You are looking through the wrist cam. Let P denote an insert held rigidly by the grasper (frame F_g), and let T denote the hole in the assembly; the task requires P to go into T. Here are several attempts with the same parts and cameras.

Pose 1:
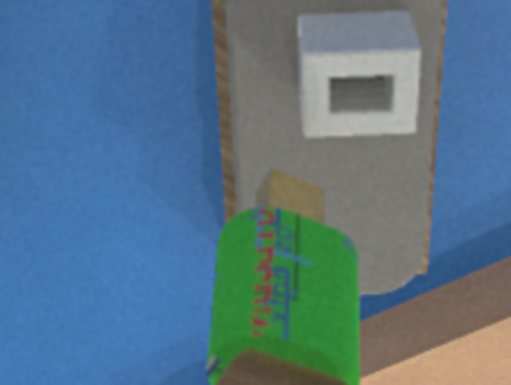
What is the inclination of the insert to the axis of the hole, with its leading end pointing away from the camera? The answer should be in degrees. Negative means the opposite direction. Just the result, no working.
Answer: -13

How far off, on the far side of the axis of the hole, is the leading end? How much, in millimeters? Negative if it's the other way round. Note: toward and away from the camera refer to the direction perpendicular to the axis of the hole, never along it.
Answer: 13

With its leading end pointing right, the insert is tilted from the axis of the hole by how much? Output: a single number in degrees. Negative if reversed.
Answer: 5

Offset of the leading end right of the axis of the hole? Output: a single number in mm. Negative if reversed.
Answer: -12

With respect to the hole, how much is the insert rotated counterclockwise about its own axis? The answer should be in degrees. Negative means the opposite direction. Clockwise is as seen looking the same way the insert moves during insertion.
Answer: -27
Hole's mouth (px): (361, 95)
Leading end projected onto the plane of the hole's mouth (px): (290, 184)
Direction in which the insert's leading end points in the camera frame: [0.03, -0.83, 0.56]
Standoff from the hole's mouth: 1 mm

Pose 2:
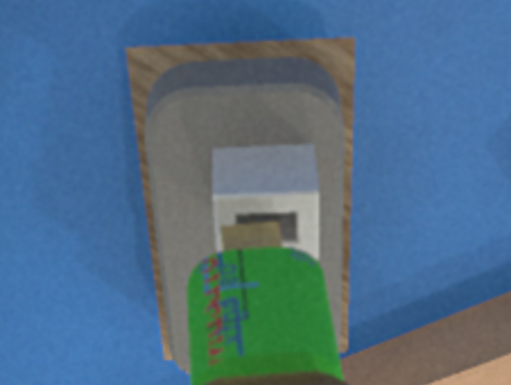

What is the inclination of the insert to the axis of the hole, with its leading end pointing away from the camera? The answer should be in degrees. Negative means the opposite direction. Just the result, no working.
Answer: -1

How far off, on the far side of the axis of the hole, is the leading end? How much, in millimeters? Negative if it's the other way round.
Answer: 0

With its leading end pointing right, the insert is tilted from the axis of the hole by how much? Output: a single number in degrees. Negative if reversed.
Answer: -2

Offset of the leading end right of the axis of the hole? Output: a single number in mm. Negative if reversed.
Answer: -3

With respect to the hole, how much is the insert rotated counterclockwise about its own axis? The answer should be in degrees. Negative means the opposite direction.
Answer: 0
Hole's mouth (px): (267, 229)
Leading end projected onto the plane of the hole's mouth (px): (250, 231)
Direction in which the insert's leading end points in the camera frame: [-0.08, -0.72, 0.69]
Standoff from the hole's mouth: 2 mm

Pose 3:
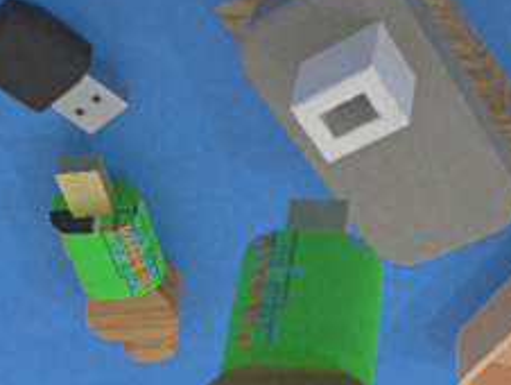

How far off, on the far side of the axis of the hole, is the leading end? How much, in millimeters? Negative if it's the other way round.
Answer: -2

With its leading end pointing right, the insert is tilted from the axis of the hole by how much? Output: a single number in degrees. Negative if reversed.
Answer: -2

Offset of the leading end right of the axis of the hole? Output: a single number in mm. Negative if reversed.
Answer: -1

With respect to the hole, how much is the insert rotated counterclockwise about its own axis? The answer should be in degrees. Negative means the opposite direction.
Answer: -33
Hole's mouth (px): (348, 117)
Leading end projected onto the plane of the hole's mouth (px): (342, 104)
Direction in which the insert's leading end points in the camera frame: [0.12, -0.78, 0.62]
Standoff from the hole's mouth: 30 mm

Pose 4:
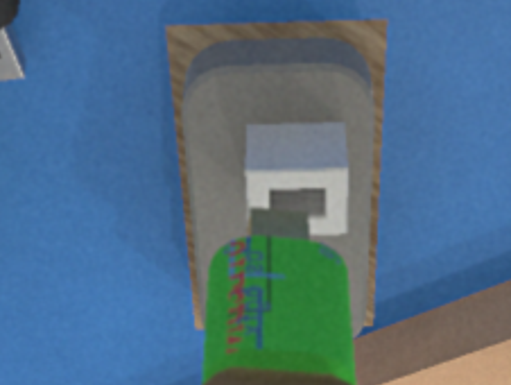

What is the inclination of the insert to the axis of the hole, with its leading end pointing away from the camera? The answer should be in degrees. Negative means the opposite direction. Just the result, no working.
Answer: -3

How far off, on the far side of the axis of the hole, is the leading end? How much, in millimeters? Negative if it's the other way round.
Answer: -4

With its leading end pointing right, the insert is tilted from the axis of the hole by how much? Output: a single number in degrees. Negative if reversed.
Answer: 0

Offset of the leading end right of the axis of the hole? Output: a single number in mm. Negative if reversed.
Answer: -3

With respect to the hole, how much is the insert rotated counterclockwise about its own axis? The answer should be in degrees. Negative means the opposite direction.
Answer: -8
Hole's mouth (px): (297, 204)
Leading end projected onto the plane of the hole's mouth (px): (277, 184)
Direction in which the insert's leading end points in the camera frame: [0.00, -0.76, 0.65]
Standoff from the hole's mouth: 11 mm

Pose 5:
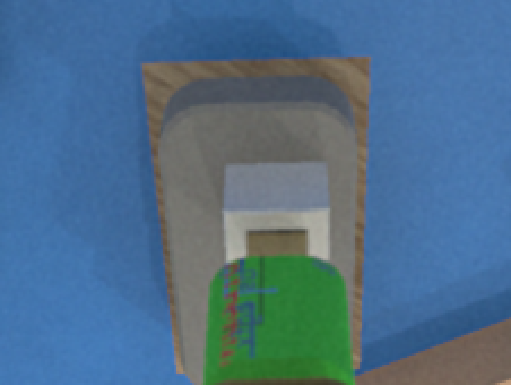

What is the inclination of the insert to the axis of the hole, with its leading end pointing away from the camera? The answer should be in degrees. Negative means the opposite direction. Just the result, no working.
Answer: 0

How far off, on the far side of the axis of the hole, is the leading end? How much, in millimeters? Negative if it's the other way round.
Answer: 0

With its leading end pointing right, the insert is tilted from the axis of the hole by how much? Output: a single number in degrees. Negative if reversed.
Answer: 0

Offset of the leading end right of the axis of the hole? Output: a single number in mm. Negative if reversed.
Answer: 0

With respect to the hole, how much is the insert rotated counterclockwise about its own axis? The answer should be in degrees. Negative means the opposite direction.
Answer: 0
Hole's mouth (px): (277, 245)
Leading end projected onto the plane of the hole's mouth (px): (277, 245)
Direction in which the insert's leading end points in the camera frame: [0.00, -0.71, 0.71]
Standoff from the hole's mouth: 0 mm

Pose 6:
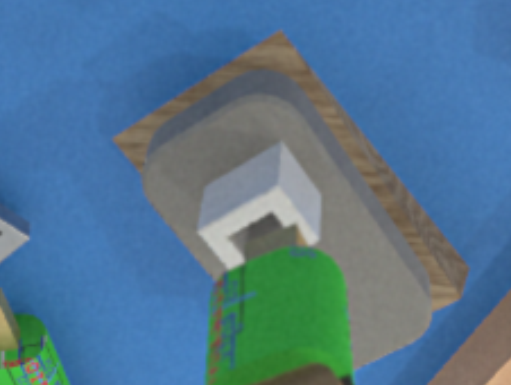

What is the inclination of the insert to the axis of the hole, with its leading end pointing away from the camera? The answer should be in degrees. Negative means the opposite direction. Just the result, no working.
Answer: 0

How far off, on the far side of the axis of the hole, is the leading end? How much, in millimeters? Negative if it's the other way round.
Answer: -6

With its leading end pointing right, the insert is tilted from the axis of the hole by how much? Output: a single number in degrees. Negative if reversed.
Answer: -3

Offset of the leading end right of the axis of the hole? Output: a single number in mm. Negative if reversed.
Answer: 3

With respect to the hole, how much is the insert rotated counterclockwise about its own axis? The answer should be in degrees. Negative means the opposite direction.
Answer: -9
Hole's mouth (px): (258, 236)
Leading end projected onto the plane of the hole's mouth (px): (280, 208)
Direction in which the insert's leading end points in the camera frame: [0.00, -0.71, 0.71]
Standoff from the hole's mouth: 11 mm

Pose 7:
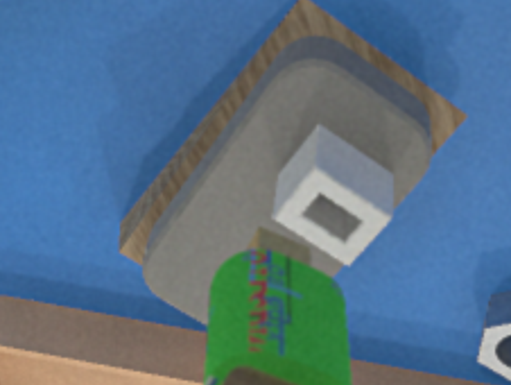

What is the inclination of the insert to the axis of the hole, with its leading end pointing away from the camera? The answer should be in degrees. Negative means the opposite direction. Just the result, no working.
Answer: 1

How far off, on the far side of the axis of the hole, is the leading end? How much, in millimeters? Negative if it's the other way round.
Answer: -5

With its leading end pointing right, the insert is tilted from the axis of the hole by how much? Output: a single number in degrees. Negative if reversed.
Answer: -4

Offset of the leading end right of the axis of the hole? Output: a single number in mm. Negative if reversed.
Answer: -9

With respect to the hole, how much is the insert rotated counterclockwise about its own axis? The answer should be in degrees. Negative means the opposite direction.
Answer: 7
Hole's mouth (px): (332, 218)
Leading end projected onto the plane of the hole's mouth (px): (284, 190)
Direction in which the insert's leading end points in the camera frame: [0.00, -0.71, 0.71]
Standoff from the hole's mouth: 18 mm
